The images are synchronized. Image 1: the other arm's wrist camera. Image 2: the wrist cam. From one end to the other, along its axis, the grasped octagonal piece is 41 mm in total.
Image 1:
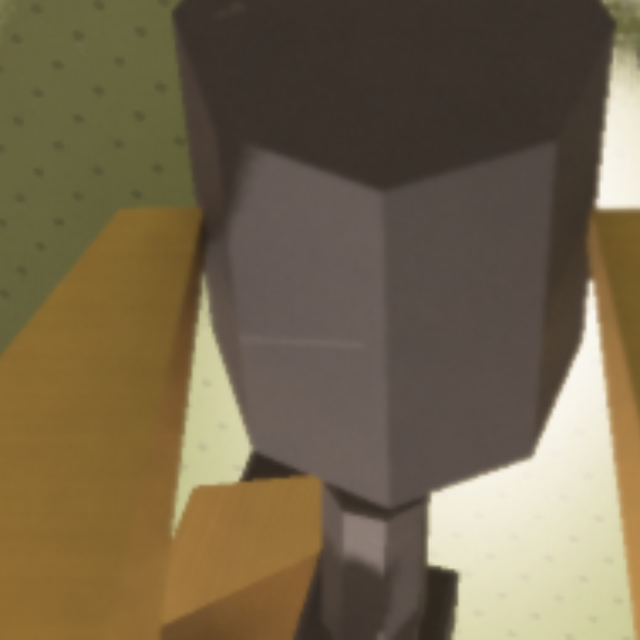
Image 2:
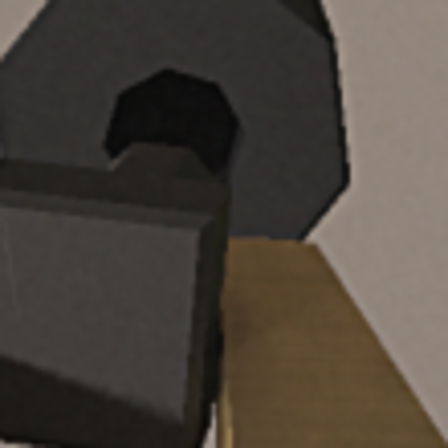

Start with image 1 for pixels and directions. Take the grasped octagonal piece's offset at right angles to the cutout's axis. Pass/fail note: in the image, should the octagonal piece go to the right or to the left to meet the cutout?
To the right

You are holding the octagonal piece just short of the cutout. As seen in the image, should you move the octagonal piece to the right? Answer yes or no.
Yes

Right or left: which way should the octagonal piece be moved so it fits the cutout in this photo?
right

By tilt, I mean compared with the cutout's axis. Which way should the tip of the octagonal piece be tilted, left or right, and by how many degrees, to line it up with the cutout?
Left, 1.9 degrees

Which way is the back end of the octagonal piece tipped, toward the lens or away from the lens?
Toward the lens

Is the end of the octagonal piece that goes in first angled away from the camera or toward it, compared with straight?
away
